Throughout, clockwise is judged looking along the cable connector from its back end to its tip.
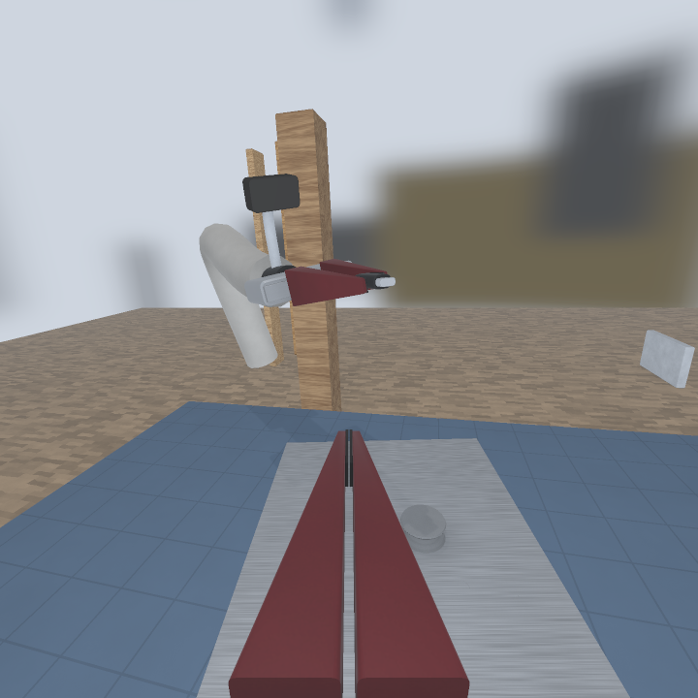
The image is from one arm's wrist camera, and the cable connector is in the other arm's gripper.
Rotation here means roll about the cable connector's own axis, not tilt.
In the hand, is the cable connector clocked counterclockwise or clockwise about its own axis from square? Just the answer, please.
counterclockwise
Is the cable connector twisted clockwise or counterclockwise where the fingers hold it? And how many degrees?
7 degrees counterclockwise
